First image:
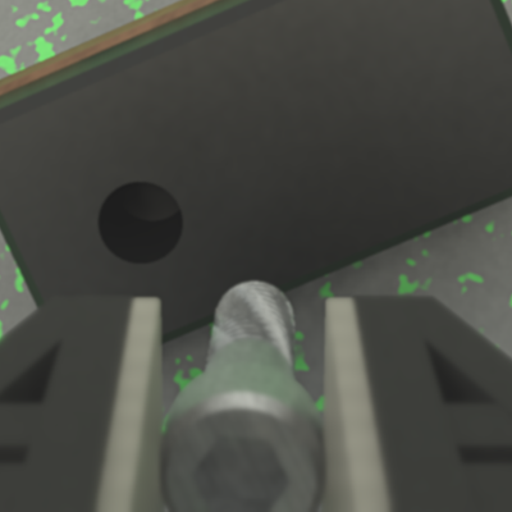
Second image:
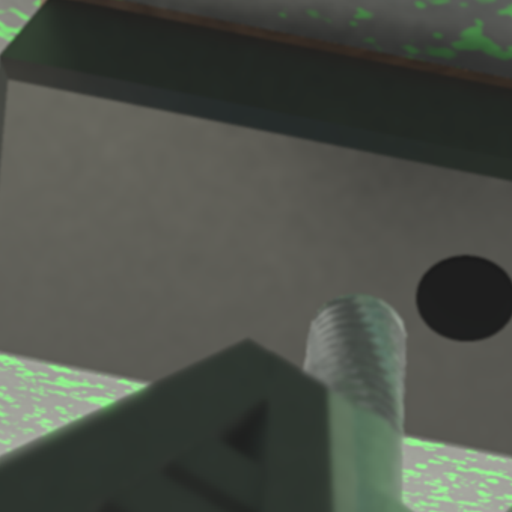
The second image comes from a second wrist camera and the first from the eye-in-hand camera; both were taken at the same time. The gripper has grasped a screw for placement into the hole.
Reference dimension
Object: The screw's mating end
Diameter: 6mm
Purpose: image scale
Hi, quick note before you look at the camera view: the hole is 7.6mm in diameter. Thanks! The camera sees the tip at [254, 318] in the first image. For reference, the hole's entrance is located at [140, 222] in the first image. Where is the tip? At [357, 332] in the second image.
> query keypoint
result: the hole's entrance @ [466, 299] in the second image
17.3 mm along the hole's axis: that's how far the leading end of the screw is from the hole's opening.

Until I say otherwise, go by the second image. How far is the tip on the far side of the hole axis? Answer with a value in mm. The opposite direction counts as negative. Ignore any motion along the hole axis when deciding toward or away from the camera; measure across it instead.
-7.3
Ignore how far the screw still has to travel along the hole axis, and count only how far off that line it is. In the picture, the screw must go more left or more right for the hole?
More right
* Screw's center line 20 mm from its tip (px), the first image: [244, 439]
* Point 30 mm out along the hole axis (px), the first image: [100, 354]
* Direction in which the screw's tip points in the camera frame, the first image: [0.04, -0.13, 0.99]
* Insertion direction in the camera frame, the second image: [0.09, -0.41, 0.91]
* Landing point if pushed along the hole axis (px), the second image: [374, 205]
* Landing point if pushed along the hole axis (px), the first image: [252, 248]
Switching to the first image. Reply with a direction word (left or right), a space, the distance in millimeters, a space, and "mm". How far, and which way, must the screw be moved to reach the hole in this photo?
left 10.2 mm
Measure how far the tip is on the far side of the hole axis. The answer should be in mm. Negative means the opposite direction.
1.0
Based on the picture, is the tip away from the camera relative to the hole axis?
Yes
